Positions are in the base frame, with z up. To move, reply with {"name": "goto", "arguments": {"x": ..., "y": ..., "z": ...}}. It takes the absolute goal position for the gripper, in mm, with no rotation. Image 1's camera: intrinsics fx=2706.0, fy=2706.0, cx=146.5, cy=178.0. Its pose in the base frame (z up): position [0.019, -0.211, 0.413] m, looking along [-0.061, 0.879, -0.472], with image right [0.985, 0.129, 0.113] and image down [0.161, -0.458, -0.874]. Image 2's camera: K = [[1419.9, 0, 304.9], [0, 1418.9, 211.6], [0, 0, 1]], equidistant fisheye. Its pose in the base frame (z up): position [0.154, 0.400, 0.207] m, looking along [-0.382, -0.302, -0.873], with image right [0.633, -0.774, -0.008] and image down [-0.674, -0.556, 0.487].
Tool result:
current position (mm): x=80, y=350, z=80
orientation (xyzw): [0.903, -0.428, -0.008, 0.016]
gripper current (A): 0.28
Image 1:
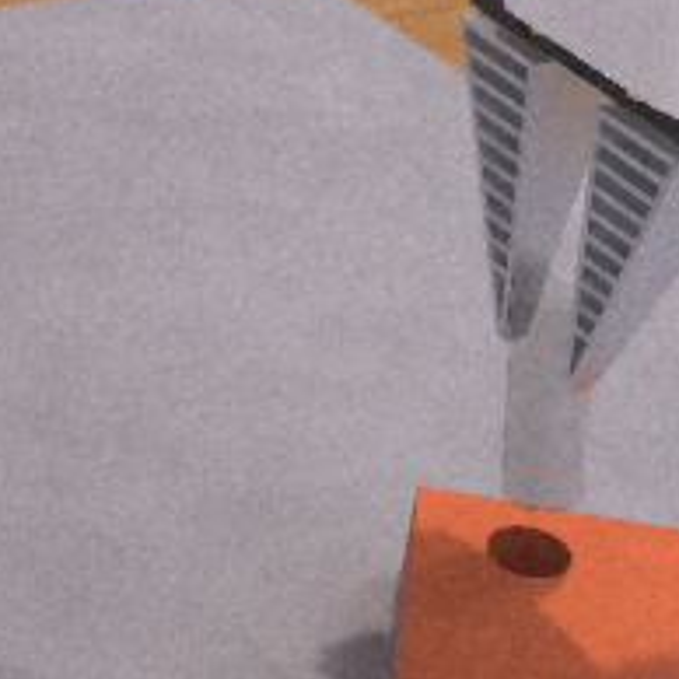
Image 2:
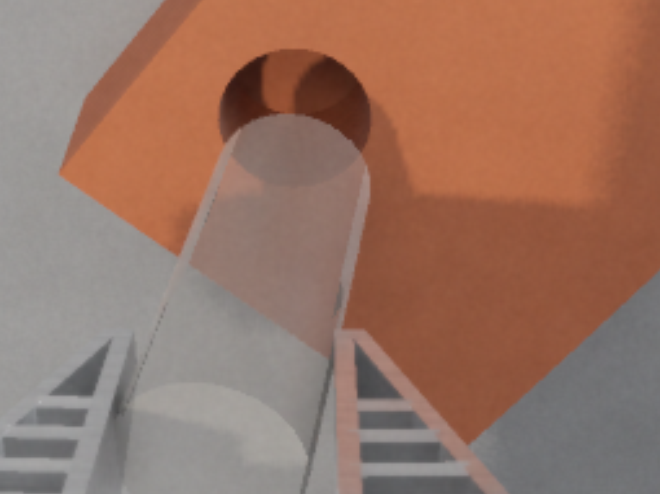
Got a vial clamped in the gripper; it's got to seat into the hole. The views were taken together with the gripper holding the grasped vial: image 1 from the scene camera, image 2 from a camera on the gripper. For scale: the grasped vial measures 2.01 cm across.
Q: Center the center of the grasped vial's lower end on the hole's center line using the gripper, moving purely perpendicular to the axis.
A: {"name": "goto", "arguments": {"x": 80, "y": 350, "z": 80}}
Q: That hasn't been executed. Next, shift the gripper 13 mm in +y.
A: {"name": "goto", "arguments": {"x": 80, "y": 363, "z": 80}}
